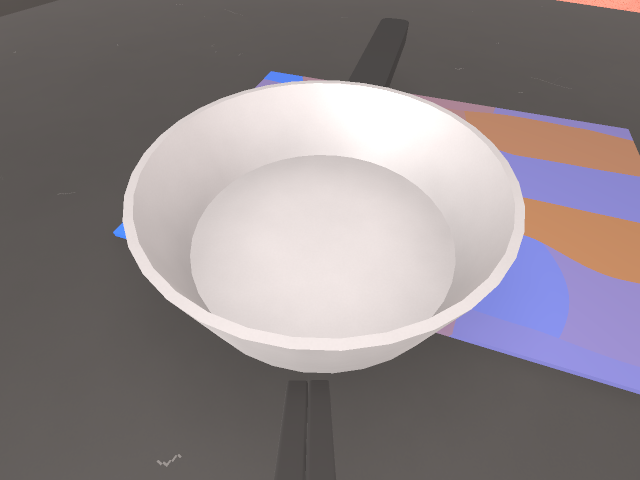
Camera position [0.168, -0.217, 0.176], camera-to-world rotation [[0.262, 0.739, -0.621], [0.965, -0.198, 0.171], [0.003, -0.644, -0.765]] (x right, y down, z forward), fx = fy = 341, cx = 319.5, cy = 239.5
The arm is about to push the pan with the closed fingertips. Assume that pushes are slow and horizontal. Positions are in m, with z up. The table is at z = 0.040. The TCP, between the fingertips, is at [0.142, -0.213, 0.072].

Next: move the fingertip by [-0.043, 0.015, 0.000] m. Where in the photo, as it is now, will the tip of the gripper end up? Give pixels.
[319, 274]

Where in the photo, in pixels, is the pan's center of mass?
[327, 205]

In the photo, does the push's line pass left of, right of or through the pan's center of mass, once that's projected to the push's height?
Through it

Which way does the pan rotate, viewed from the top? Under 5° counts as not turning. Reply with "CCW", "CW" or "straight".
straight

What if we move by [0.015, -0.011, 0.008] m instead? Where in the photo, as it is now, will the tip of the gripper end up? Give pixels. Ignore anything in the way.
[278, 478]
